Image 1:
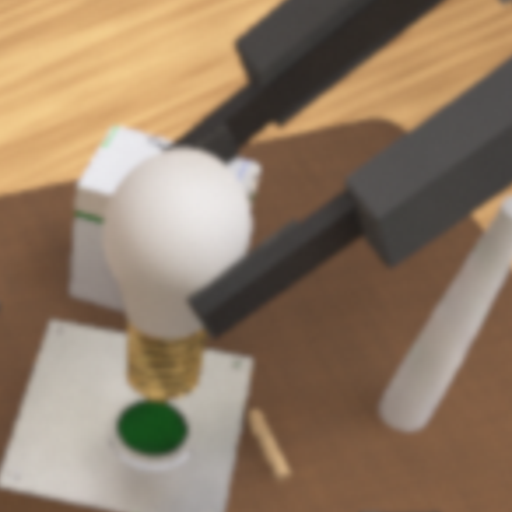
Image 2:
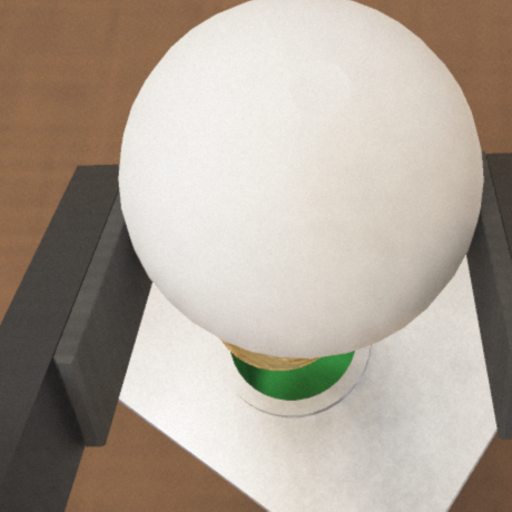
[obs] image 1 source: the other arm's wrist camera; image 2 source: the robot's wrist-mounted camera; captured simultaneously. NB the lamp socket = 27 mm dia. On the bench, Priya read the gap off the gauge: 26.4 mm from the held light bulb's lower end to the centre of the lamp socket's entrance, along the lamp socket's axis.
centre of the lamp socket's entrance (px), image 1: (152, 427)
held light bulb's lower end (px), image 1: (162, 377)
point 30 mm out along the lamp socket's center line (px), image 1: (163, 370)
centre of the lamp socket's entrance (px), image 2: (292, 336)
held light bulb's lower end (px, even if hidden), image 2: (279, 302)
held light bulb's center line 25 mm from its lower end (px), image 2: (287, 257)
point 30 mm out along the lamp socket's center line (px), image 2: (276, 295)
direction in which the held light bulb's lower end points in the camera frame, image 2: [-0.12, 0.34, 0.93]
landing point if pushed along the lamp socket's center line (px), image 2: (292, 337)
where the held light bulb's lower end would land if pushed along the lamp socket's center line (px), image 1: (152, 427)
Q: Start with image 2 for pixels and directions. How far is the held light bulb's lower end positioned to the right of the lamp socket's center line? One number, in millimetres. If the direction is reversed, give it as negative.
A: 0.0
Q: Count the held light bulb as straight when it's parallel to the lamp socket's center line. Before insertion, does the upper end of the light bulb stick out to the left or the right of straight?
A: right
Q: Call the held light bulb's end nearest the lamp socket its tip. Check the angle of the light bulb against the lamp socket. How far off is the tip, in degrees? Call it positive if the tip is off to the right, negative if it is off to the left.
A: -9°
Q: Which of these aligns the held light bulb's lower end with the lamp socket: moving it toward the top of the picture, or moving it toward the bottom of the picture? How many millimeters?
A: 0.2 mm up
